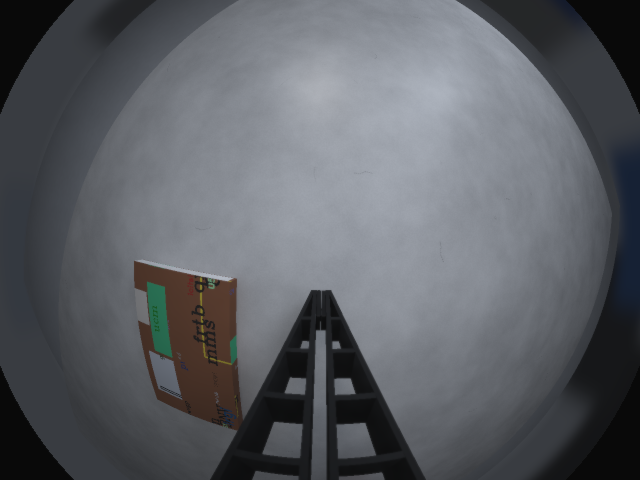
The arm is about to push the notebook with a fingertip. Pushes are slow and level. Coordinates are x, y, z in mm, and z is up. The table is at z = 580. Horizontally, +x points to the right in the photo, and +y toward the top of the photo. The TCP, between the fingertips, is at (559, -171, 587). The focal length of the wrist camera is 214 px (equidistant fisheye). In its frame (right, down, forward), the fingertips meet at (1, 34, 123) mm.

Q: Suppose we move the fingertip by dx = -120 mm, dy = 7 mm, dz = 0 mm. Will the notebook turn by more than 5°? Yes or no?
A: Yes

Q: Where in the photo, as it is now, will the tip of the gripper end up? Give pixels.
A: (157, 276)

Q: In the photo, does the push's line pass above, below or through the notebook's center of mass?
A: Above it

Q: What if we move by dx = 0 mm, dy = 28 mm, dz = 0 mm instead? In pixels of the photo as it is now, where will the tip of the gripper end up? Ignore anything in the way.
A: (321, 250)
